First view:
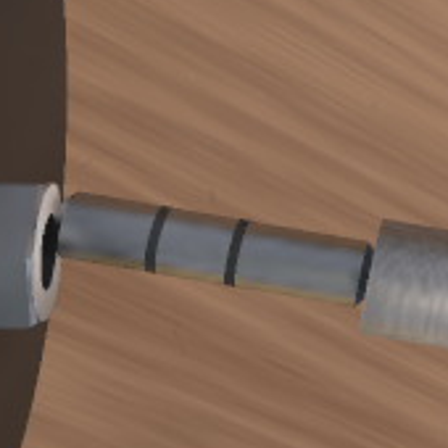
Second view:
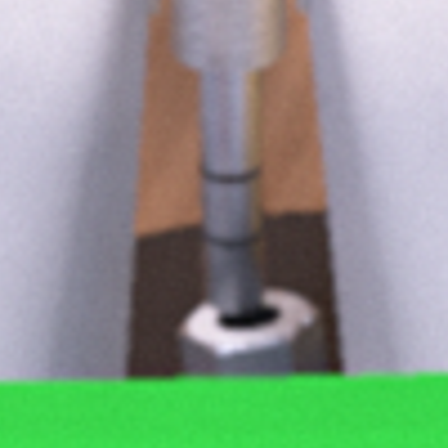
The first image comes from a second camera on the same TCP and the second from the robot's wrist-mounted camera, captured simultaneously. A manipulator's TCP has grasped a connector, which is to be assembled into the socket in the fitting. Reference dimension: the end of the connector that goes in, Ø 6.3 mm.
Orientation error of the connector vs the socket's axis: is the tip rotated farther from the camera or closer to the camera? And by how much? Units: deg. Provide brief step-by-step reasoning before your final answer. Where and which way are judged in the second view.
If it were straight, the connector would be seen about 66° from end-on
It's seen about 56° from end-on
Its tail end leans 66 - 56 = 10° closer to the camera, so its tip points farther from the camera
So: Farther, 10 degrees
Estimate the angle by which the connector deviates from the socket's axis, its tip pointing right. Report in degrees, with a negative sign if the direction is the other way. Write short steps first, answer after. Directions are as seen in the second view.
Tip at (233, 303)
30 mm back along its center line: (228, 47)
If it were straight, that would be at (192, 32)
The difference has a component of 33.3 px right
At about 10.16 px/mm, that's 33.3 / 10.16 = 3.3 mm
Its tail end leans asin(3.3 / 30) = 6° that way, so its tip points left
So: -6
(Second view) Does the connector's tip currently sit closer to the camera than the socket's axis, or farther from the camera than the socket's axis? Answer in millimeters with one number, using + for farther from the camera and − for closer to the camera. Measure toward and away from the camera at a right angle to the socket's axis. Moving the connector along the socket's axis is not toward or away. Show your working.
The second view: tip at (233, 303), socket at (248, 317)
The first view: tip at (60, 222), socket at (48, 251)
Let g be the gap along the axis, d the offset away from the second view's camera, and s the offset to the right in the second view
s ≈ -1.3 mm
In the second view it looks 1.7 mm out along the axis: 0.91 g + 0.42 d = 1.7
In the first view it looks -2.7 mm across the axis (down is positive): -0.59 d + 0.81 s = -2.7
Solving: g = 0.6 mm, d = 2.8 mm
So: 2.8
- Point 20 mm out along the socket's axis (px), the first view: (267, 246)
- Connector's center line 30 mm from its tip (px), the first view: (371, 275)
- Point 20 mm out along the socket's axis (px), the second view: (221, 138)
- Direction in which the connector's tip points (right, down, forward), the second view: [0.02, 0.95, 0.30]
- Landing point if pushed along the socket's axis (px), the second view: (234, 308)
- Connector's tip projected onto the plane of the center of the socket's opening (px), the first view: (53, 222)
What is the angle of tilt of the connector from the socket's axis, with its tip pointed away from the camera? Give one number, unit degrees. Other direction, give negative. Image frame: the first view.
5
